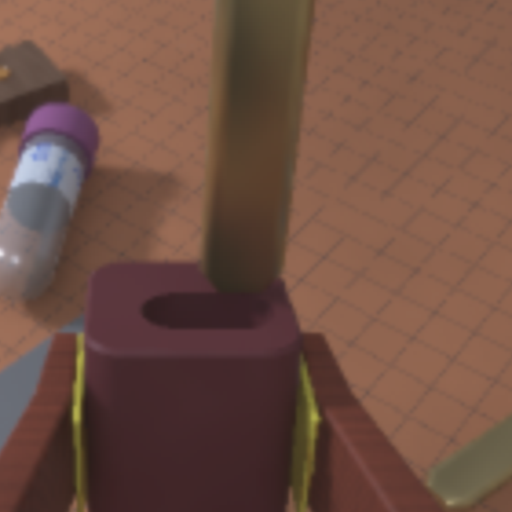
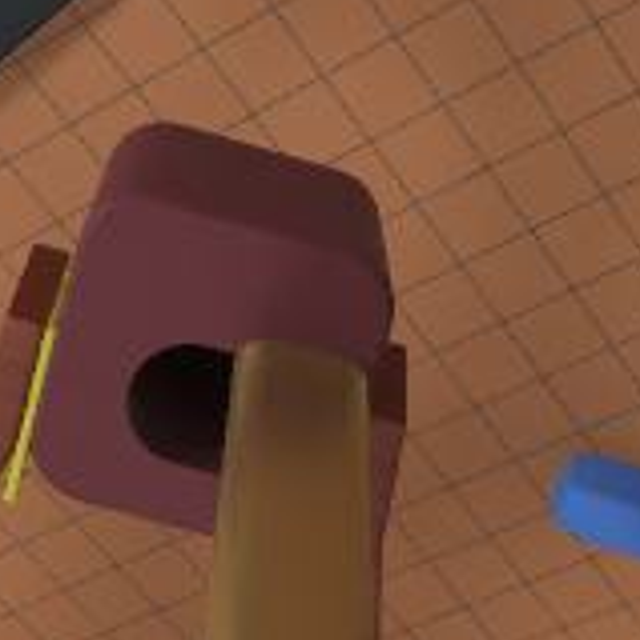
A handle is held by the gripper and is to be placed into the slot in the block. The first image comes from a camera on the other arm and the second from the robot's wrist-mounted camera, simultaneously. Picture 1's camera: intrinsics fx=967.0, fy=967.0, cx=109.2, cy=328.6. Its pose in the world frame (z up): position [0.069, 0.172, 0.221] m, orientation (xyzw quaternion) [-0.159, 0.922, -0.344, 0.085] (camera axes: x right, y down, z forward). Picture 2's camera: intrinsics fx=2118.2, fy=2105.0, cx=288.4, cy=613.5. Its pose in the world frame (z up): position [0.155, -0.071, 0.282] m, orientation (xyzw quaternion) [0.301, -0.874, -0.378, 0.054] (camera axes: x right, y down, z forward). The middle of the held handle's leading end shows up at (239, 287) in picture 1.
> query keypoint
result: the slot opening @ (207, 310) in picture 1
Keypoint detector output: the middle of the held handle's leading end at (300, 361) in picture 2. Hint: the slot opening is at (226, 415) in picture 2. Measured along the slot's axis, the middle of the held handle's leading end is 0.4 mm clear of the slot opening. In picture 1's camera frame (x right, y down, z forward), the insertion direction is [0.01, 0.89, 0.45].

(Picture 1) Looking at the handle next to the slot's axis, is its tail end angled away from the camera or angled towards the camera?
towards
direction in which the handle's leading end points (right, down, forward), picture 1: [0.00, 0.83, 0.56]
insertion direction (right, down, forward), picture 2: [0.00, -0.41, 0.91]
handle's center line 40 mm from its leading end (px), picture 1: (259, 58)
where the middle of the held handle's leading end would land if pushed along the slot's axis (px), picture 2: (300, 360)

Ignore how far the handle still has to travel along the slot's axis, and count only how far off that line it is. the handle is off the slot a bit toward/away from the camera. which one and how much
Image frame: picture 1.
away, 9 mm

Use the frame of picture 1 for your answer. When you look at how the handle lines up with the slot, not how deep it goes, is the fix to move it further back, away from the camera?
No
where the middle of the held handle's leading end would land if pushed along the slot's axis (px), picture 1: (239, 289)

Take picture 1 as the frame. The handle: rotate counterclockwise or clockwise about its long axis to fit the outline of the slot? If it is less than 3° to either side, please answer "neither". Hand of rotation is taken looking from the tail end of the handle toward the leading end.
neither
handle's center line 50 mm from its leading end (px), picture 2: (290, 593)

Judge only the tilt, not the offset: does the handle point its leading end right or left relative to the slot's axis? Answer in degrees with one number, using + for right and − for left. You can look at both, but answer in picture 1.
-1
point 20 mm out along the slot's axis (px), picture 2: (221, 478)

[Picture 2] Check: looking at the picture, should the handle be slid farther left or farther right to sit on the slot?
Farther left

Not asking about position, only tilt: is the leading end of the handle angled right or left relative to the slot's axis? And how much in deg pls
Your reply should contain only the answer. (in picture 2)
right, 1°

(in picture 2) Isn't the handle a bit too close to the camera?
Yes
